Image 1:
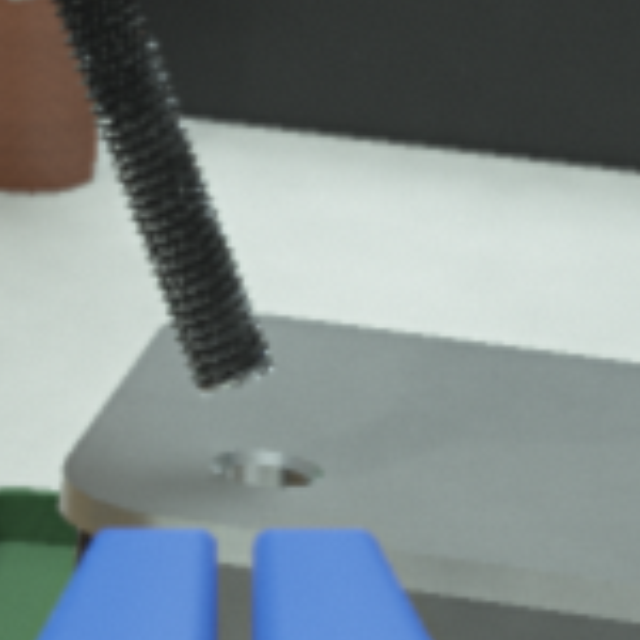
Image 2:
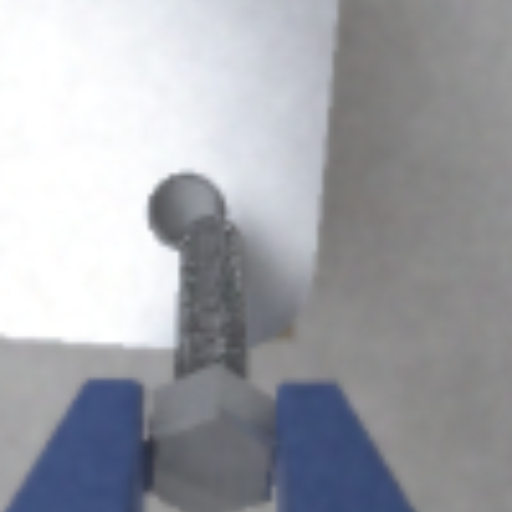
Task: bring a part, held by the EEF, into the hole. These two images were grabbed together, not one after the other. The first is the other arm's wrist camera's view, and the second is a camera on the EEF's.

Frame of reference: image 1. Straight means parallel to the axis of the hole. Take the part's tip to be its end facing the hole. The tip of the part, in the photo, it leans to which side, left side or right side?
right
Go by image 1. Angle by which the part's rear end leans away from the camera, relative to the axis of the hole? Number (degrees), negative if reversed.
2
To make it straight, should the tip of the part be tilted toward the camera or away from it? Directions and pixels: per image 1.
The tip should be tilted 2° away from the camera.
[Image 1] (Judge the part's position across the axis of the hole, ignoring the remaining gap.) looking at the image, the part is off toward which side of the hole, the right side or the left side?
the left side
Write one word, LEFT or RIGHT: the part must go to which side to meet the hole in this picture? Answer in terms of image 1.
RIGHT
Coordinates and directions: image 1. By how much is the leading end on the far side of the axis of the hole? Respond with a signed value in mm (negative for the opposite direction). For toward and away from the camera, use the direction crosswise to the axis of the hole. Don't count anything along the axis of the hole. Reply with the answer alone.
-3.1
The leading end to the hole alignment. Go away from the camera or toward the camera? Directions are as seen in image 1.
Away
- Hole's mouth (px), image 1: (267, 468)
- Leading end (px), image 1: (236, 378)
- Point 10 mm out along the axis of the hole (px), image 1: (277, 365)
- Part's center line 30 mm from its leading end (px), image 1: (120, 71)
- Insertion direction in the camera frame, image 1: [-0.09, 0.97, 0.21]
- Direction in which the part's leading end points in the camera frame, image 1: [0.35, 0.93, 0.15]
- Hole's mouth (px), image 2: (186, 212)
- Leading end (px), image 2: (211, 241)
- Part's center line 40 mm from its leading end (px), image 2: (210, 427)
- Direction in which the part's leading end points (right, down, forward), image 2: [0.01, -0.44, 0.90]
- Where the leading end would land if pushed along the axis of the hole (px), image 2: (210, 239)
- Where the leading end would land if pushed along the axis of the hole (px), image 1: (226, 474)
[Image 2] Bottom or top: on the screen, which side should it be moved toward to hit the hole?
top
